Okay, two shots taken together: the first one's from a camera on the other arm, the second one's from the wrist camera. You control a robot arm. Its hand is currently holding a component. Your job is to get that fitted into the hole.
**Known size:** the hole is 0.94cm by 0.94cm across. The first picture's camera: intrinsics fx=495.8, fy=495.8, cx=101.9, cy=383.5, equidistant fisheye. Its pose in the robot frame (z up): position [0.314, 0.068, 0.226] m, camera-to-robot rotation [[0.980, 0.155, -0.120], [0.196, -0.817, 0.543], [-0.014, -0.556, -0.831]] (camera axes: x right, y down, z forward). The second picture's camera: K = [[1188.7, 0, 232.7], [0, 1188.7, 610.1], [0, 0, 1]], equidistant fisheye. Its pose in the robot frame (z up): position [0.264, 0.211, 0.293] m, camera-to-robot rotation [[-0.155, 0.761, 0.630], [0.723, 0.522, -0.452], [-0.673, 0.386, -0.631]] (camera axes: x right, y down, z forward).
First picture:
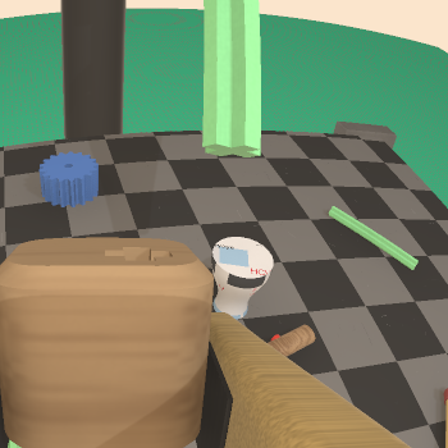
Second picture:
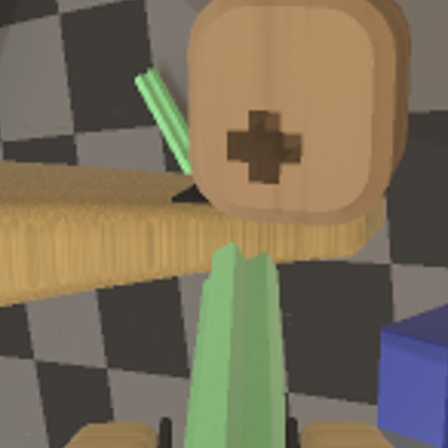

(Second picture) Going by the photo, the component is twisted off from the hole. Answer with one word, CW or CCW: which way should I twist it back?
CW
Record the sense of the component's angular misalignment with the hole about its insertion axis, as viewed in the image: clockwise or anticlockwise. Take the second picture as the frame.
anticlockwise
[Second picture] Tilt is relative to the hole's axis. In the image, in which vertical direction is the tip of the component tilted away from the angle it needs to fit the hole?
Up
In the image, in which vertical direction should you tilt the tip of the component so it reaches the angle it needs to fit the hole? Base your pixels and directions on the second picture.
Down
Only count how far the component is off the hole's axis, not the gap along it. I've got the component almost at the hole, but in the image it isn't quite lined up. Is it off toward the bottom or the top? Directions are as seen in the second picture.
bottom
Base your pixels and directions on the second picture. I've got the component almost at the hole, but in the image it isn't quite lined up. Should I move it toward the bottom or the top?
top
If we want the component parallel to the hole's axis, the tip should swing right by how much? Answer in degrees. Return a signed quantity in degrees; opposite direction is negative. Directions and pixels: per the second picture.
12
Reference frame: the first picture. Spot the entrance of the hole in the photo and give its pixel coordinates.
(138, 253)
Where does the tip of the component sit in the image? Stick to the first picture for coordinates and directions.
(232, 151)
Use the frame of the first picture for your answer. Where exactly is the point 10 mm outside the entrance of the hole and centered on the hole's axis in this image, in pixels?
(139, 182)
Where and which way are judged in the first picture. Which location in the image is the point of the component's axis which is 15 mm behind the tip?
(232, 53)
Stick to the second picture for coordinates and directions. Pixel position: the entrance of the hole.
(264, 147)
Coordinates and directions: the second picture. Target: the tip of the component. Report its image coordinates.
(240, 276)
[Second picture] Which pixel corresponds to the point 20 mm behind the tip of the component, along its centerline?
(238, 339)
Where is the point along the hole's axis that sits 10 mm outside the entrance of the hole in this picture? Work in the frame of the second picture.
(247, 161)
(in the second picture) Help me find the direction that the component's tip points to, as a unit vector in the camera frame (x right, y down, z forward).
[0.02, -0.57, 0.82]
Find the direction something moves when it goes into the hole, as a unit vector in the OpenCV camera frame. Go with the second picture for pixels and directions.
[0.22, -0.53, 0.82]
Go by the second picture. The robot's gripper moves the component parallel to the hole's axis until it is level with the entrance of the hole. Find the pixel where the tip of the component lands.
(265, 244)
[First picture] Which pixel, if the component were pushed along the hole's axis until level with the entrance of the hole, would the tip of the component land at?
(226, 255)
